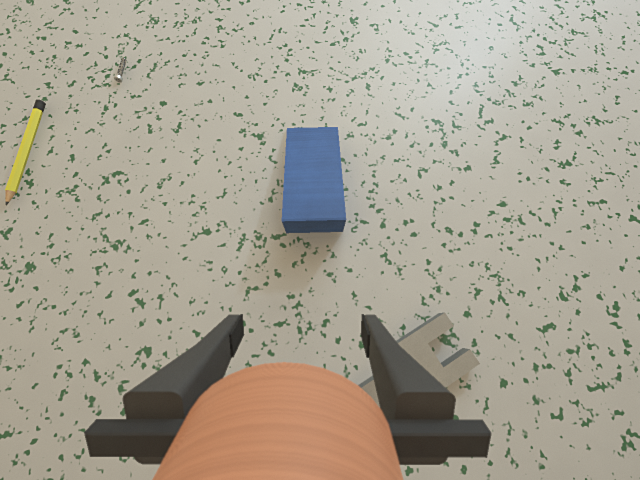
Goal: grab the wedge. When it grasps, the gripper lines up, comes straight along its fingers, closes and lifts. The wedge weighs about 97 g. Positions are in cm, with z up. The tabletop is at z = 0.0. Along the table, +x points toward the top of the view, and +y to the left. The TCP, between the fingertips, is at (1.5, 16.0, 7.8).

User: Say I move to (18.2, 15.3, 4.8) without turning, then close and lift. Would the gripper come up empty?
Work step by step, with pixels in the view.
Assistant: Open fingertips: (276, 119) and (356, 119)
Their height above the table: 4.8 cm
Way in: clear.
Between the pads: nothing. They close 4.5 cm short of it.
Answer: Yes.

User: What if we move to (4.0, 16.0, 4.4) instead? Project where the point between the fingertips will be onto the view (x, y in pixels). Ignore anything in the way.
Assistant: (305, 288)

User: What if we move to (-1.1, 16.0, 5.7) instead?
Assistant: (303, 367)

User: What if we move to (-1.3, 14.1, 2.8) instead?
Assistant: (331, 364)

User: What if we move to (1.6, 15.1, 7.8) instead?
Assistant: (317, 322)

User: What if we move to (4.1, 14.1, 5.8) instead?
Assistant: (332, 283)

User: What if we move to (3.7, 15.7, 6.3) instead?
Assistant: (309, 288)

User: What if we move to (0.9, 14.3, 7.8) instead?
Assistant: (331, 334)

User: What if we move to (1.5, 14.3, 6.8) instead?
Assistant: (330, 324)
